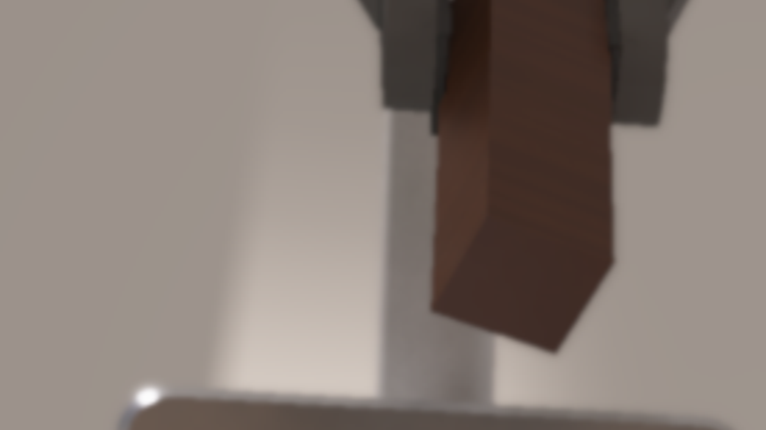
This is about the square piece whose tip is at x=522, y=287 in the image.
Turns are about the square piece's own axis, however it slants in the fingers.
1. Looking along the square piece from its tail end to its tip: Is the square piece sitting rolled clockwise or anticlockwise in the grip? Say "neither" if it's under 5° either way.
anticlockwise
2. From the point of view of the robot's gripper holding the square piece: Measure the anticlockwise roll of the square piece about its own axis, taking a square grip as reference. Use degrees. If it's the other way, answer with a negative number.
20
